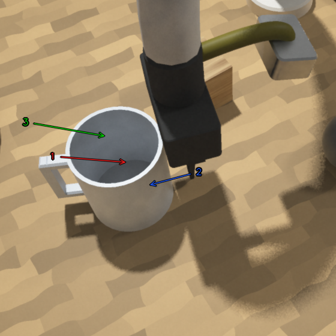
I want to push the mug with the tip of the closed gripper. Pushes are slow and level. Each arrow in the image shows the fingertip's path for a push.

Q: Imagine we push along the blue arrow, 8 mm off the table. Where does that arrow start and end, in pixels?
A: From (190, 174) to (150, 184)

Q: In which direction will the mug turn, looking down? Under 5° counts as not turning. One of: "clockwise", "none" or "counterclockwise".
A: none
